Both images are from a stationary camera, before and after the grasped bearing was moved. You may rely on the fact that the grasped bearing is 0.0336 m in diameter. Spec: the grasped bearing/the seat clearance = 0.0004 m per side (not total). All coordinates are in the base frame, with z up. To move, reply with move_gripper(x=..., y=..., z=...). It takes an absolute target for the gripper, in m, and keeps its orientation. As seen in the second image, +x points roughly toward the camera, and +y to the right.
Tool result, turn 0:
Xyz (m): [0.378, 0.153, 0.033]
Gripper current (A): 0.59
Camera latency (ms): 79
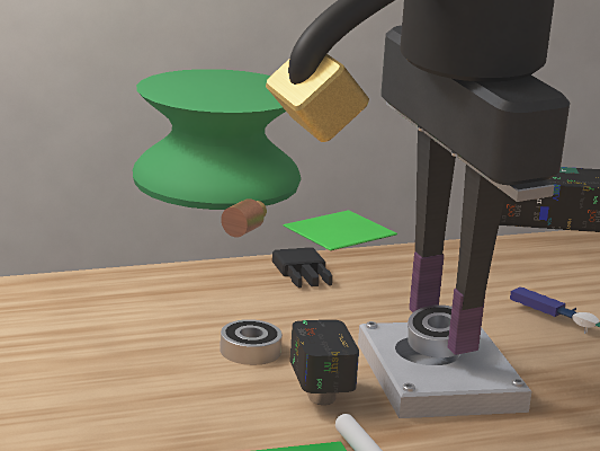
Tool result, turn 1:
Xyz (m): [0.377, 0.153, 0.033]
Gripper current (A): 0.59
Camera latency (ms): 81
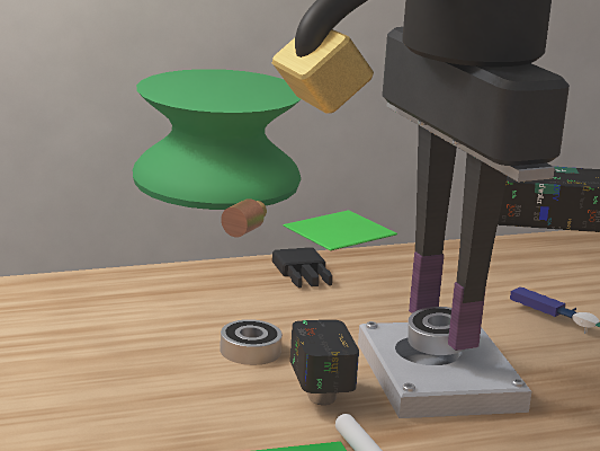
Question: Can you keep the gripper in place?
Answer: move_gripper(x=0.377, y=0.153, z=0.033)
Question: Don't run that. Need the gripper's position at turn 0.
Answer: [0.378, 0.153, 0.033]
